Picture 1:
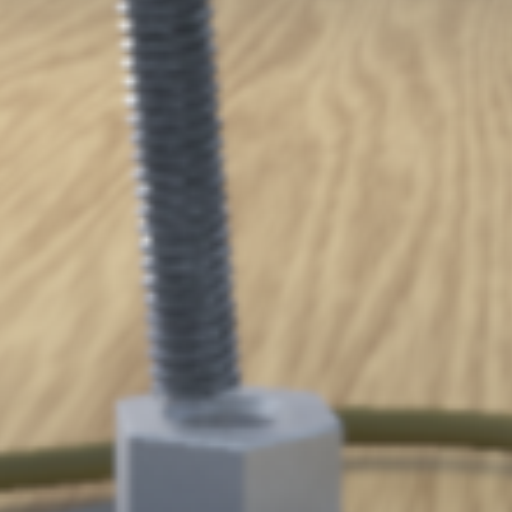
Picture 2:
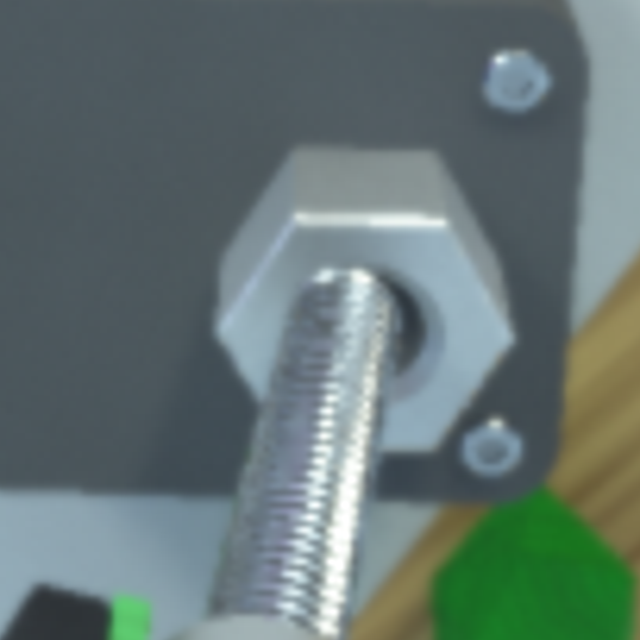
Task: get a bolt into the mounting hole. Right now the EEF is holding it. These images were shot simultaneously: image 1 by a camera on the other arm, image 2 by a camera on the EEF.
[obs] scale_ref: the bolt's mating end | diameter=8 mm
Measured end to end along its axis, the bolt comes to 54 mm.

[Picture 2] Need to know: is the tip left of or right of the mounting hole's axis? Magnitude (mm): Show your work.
Tip at (344, 318), mounting hole at (365, 338)
Gap along the axis ≈ 1.5 mm
Pushed straight in, it lands at (344, 309)
Its miss has a component of 19.8 px left
Scale that way ≈ 14.51 px/mm
Offset = 19.8 / 14.51 = 1.4 mm
So: Left, 1.4 mm

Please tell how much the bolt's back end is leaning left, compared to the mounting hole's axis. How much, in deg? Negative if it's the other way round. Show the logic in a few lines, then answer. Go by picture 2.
Tip at (344, 318)
30 mm back along its center line: (293, 548)
If it were straight, that would be at (352, 537)
The difference has a component of 59.7 px left
At about 17.55 px/mm, that's 59.7 / 17.55 = 3.4 mm
Its back end leans asin(3.4 / 30) = 7° that way, so its tip points right
So: 7

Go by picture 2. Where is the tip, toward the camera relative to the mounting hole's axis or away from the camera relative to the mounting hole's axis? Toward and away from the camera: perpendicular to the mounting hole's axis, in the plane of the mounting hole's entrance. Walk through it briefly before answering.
Picture 2: tip at (344, 318), mounting hole at (365, 338)
Picture 1: tip at (197, 391), mounting hole at (227, 411)
Let g be the gap along the axis, d the offset away from picture 2's camera, and s the offset to the right in picture 2
s ≈ -1.4 mm
In picture 2 it looks -1.4 mm out along the axis: 0.42 g + 0.91 d + 0.01 s = -1.4
In picture 1 it looks 1.7 mm out along the axis: 0.96 g - 0.2 d + 0.18 s = 1.7
Solving: g = 1.6 mm, d = -2.2 mm
So: Toward
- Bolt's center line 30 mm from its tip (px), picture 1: (170, 45)
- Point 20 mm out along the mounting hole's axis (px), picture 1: (226, 177)
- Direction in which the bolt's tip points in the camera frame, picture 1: [0.07, 0.95, 0.29]
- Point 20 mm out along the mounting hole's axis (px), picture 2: (372, 475)
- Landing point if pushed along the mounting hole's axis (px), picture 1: (197, 409)

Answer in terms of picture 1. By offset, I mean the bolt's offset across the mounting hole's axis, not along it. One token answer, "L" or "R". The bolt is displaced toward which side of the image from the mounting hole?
L

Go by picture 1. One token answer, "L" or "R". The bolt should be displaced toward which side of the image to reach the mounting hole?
R
